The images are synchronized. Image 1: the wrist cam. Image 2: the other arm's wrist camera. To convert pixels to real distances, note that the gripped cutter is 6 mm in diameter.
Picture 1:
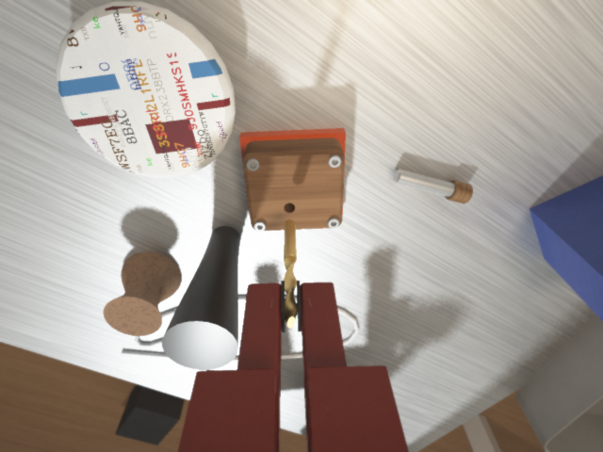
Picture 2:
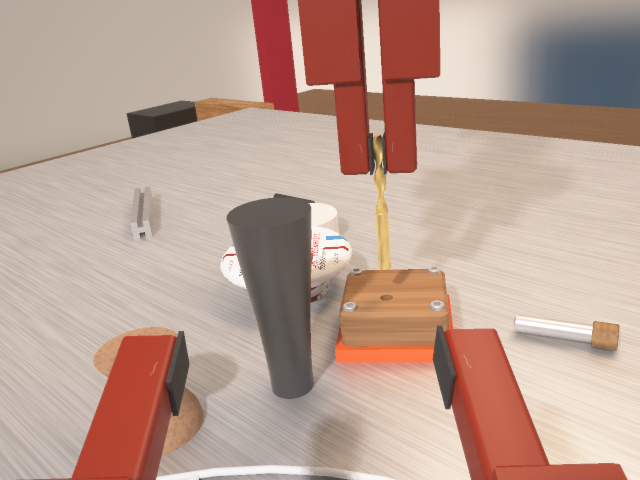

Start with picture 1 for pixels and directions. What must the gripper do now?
It's lined up and straight, so guide it straight in.
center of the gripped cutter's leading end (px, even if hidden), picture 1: x=289, y=223
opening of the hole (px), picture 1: x=289, y=208
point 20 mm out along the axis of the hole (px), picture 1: x=289, y=227
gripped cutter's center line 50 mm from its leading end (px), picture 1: x=290, y=290
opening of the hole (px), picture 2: x=386, y=297
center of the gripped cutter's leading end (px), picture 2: x=384, y=268
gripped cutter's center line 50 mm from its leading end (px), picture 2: x=379, y=170
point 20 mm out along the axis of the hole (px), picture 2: x=384, y=261
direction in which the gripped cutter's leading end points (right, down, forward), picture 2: [0.09, 0.92, 0.39]
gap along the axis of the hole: 16 mm
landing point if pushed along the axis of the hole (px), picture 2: x=386, y=297
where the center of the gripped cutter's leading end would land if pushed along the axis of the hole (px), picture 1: x=289, y=207
